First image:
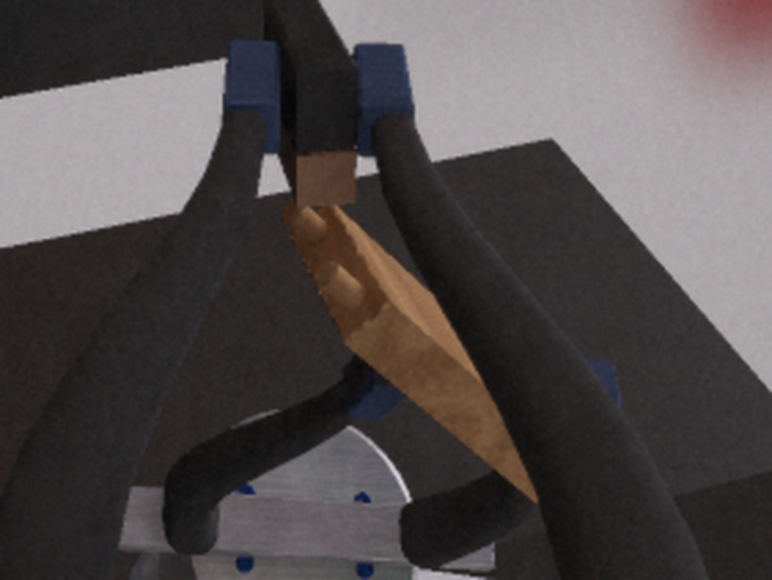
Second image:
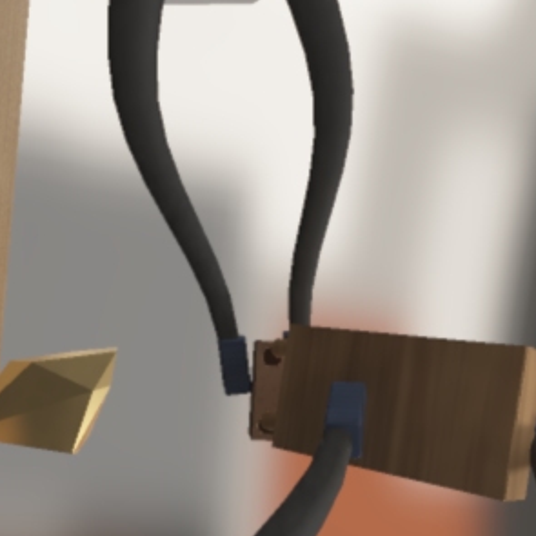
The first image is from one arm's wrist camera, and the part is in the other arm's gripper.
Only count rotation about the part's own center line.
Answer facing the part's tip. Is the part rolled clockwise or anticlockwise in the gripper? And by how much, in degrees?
Anticlockwise, 12°
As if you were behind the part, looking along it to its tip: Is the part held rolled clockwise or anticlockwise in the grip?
Clockwise
